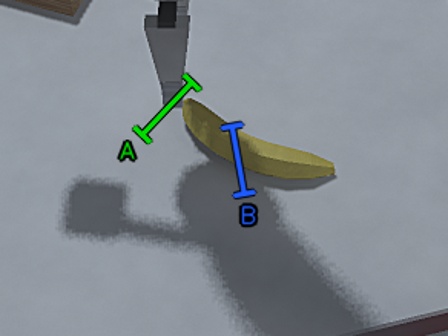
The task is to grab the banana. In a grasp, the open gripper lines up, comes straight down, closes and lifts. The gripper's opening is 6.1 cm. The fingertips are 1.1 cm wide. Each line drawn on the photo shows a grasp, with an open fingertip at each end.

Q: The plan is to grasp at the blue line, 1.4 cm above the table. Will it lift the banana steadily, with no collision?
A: No
